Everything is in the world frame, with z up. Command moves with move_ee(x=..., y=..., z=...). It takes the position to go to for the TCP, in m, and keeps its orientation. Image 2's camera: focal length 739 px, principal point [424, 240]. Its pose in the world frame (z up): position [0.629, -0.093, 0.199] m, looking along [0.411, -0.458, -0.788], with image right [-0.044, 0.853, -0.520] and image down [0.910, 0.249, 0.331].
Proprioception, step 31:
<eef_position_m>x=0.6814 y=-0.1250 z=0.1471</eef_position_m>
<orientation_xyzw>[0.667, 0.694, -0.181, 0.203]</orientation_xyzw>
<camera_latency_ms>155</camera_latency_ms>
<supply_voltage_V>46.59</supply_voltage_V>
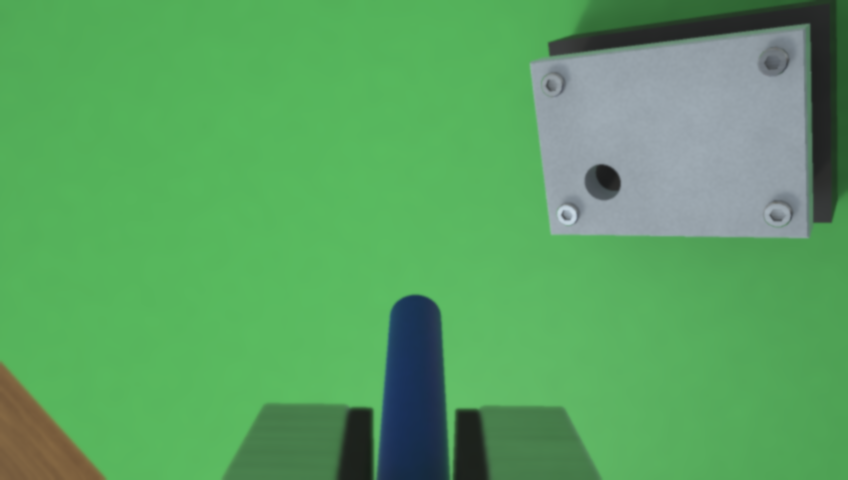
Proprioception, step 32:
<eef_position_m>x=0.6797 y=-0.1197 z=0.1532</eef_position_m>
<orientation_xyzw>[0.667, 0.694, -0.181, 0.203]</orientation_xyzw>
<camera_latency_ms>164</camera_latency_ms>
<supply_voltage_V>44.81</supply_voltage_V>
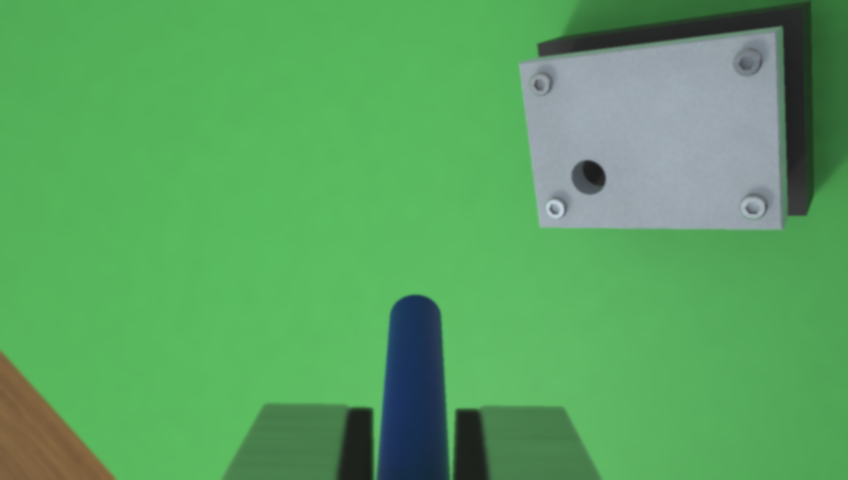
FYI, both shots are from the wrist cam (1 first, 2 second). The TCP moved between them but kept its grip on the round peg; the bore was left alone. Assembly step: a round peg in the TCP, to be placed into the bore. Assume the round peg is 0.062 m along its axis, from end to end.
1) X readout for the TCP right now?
0.6797 m
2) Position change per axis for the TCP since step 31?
x=-0.0017 y=0.0053 z=0.0061
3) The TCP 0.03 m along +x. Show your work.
Now at x=0.6797 y=-0.1197 z=0.1532
Move by x=0.0300 y=0.0000 z=0.0000
x: 0.6797 + 0.0300 = 0.7097
y: -0.1197 + 0.0000 = -0.1197
z: 0.1532 + 0.0000 = 0.1532
Answer: move_ee(x=0.7097, y=-0.1197, z=0.1532)
